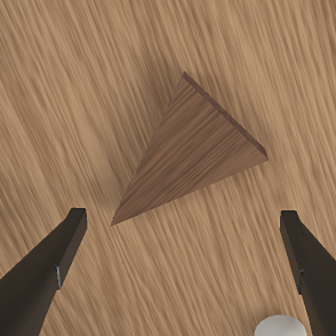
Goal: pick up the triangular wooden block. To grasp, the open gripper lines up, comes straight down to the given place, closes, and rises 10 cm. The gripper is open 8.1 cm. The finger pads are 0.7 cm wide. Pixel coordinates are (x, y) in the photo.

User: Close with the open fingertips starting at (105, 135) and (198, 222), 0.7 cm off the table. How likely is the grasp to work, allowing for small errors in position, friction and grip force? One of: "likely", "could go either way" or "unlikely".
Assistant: likely
